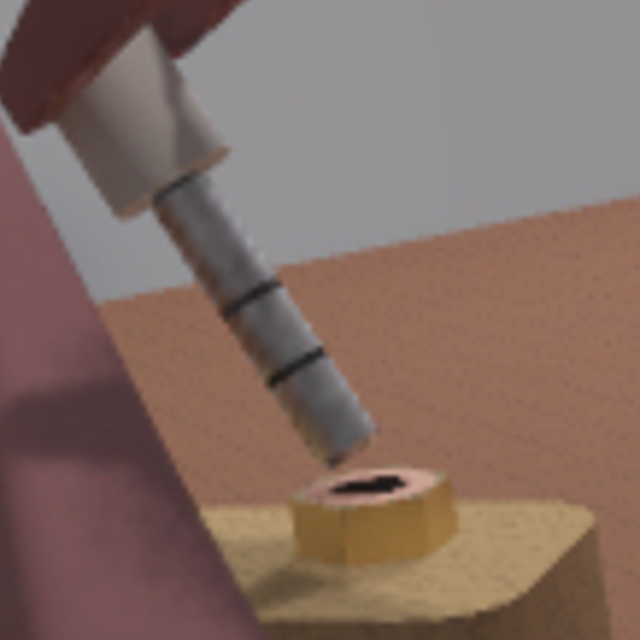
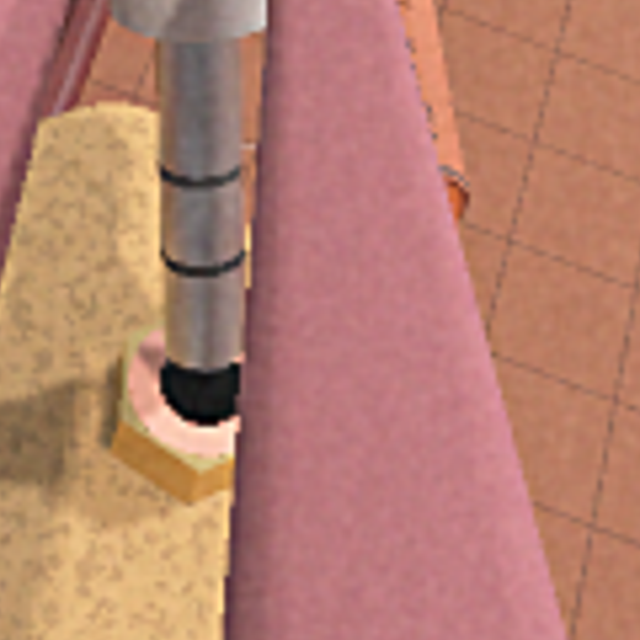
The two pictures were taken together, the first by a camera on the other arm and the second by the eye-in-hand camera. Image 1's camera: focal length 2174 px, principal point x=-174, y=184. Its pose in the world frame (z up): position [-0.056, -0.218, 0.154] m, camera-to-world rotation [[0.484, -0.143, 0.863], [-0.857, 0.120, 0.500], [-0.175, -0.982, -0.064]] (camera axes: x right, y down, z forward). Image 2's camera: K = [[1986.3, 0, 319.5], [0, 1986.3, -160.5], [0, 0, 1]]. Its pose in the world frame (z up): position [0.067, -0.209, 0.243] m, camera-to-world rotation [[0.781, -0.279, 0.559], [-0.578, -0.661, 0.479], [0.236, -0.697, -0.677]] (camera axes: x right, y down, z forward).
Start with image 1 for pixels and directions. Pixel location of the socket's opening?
x=369, y=487
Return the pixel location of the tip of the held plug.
x=354, y=456
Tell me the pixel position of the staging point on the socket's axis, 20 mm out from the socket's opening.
x=334, y=272
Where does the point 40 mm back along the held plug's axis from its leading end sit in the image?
x=116, y=97
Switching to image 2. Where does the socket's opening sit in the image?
x=203, y=385
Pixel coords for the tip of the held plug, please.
x=205, y=355
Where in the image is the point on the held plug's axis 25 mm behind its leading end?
x=198, y=65
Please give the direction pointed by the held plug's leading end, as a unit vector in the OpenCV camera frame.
[0.00, 0.94, 0.35]
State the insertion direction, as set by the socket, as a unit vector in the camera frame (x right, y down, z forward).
[-0.24, 0.70, 0.68]
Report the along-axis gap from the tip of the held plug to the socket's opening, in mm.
3 mm
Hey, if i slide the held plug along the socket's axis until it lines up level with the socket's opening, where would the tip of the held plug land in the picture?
x=198, y=374
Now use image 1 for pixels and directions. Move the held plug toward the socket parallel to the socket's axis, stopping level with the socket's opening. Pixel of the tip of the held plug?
x=359, y=487
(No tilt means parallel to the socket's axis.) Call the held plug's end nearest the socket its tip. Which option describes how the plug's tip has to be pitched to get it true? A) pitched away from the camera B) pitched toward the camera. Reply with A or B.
A
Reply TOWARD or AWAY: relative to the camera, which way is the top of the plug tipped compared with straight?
AWAY
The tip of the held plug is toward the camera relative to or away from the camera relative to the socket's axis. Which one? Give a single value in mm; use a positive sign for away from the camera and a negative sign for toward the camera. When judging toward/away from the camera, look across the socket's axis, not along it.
0
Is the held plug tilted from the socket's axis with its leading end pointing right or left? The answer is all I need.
Right
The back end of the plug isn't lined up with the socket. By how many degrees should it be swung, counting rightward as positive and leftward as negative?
+24°
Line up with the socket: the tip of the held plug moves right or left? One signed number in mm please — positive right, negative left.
1
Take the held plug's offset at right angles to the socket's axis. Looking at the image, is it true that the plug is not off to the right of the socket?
Yes
